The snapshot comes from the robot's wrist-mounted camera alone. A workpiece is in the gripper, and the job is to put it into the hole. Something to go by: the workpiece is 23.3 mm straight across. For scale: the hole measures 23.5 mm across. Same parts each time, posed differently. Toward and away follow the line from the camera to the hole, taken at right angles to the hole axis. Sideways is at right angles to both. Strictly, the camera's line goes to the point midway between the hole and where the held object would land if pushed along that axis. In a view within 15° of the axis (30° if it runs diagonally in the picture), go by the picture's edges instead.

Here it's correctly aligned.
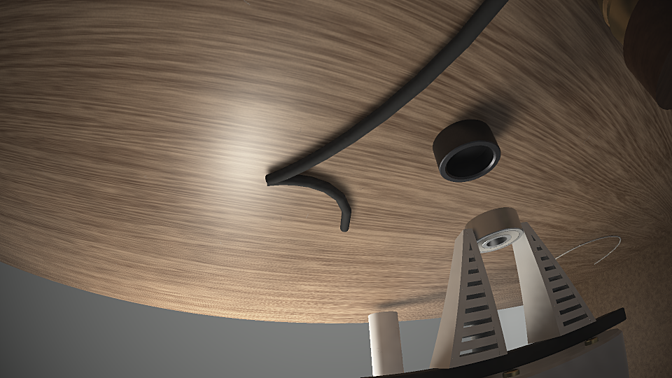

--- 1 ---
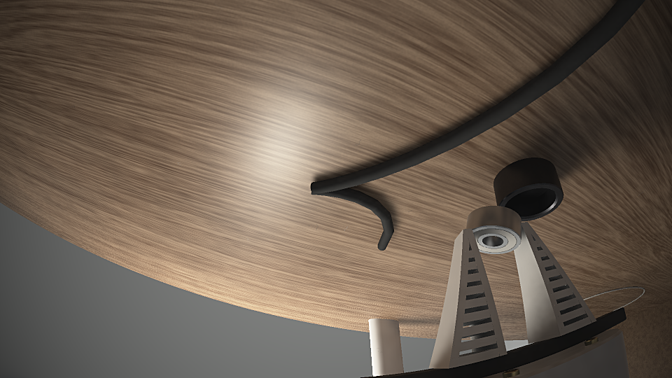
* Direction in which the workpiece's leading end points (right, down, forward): [0.33, -0.79, 0.52]

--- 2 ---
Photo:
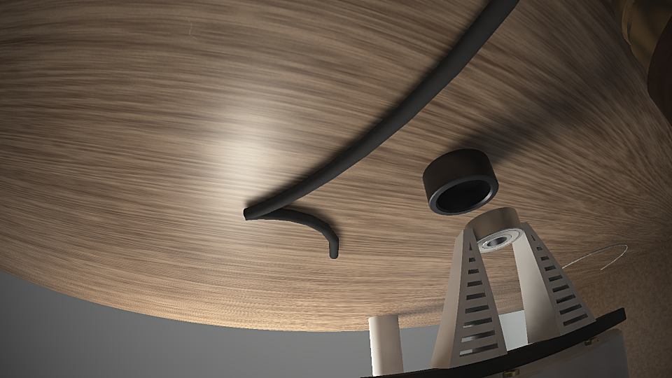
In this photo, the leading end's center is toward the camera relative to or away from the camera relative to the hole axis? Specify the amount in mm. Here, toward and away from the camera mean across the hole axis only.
6.5 mm away
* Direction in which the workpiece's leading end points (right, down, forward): [-0.07, -0.83, 0.55]

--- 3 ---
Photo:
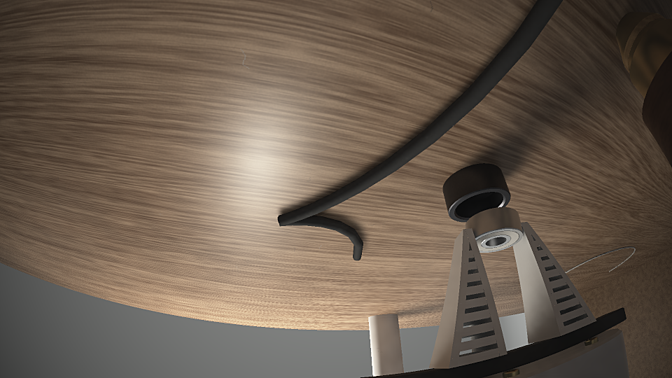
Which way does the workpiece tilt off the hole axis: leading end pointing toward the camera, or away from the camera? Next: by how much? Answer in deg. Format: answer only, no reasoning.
3° away
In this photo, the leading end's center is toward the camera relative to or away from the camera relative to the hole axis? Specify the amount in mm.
9.4 mm toward
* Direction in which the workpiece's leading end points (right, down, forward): [0.06, -0.83, 0.55]
